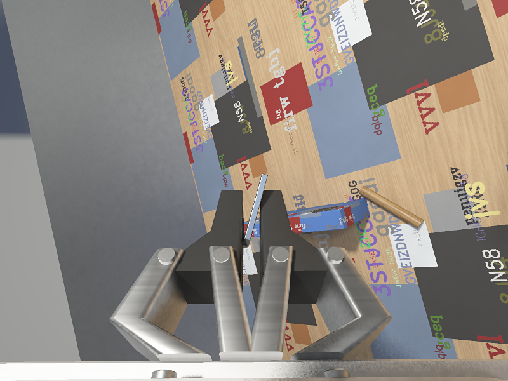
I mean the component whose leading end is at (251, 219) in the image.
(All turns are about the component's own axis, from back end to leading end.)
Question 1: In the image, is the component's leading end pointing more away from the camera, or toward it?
Away

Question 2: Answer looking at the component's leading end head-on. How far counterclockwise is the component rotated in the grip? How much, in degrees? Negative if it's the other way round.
15

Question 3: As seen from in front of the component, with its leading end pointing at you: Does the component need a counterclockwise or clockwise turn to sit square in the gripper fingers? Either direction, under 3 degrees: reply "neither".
Clockwise
